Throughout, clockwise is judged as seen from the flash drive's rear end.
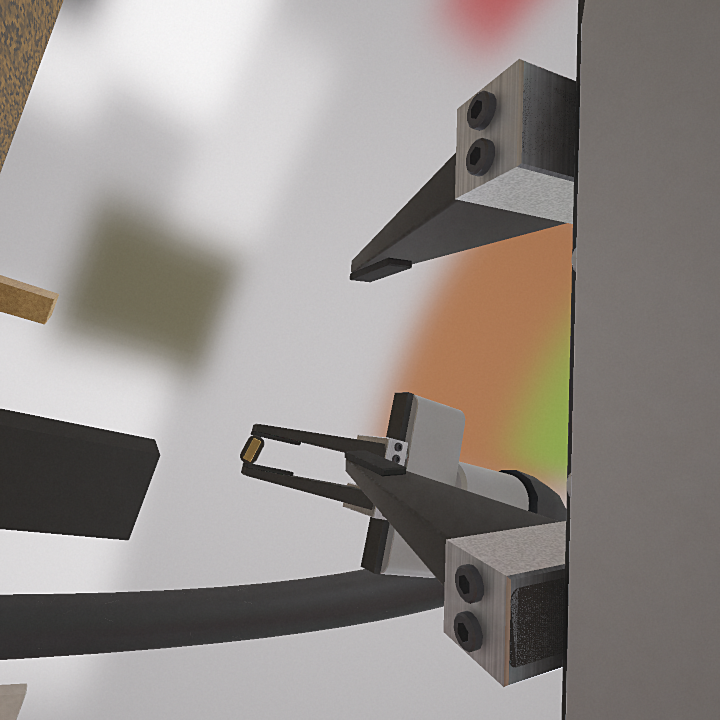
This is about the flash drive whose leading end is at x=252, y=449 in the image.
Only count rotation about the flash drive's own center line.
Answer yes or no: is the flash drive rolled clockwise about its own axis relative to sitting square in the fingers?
no

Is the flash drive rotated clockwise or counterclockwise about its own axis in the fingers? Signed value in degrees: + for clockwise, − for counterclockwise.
-14
